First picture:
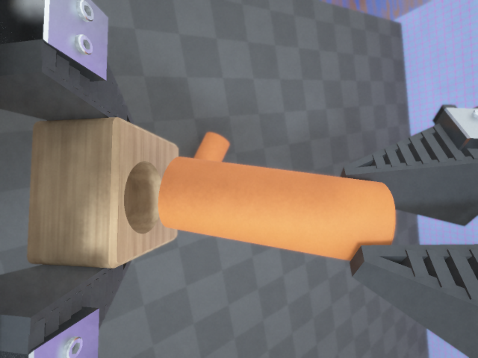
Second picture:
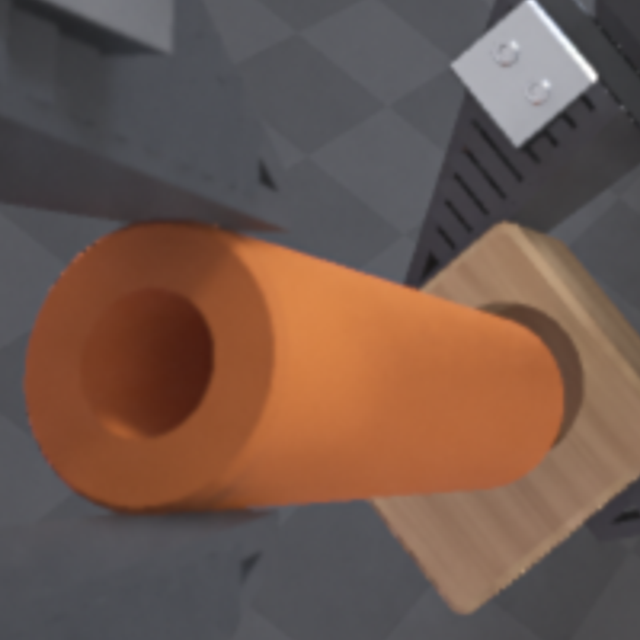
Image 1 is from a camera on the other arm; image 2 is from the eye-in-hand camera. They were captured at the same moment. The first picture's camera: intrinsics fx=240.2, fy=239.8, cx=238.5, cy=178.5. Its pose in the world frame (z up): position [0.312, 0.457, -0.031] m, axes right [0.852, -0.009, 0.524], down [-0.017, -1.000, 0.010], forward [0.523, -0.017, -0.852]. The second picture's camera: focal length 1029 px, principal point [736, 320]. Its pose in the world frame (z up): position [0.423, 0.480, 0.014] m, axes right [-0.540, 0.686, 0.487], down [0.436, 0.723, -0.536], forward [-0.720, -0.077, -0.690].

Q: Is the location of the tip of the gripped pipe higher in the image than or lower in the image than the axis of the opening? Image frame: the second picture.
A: Lower
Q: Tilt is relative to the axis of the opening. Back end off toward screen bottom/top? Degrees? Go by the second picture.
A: Toward screen top, 8°
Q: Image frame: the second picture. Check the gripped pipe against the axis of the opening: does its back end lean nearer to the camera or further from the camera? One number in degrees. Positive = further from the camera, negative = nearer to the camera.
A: 3
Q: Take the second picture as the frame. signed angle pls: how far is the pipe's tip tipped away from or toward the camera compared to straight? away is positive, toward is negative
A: -3°
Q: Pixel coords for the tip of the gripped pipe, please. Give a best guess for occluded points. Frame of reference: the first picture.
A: [176, 191]
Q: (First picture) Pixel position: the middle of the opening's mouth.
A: [146, 197]
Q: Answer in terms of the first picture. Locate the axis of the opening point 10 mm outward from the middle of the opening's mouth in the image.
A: [172, 197]
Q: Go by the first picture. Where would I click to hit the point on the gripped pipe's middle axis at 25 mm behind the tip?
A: [244, 202]
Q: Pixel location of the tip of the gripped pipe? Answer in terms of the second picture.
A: [481, 402]
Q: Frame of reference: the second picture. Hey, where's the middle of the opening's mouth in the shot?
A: [504, 383]
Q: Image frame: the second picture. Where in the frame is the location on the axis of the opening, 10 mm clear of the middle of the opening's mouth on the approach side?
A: [483, 386]
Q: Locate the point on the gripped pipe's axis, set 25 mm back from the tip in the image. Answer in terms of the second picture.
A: [397, 392]
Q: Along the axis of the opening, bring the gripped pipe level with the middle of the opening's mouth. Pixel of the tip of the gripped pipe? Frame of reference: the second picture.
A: [505, 397]
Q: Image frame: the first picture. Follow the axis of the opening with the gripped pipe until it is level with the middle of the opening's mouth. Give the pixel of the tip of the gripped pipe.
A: [148, 191]
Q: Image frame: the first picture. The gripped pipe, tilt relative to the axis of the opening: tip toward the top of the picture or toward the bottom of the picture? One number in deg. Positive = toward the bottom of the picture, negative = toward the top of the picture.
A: -8
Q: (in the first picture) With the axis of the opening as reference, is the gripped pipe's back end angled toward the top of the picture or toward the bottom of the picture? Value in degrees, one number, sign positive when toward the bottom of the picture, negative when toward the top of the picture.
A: 8
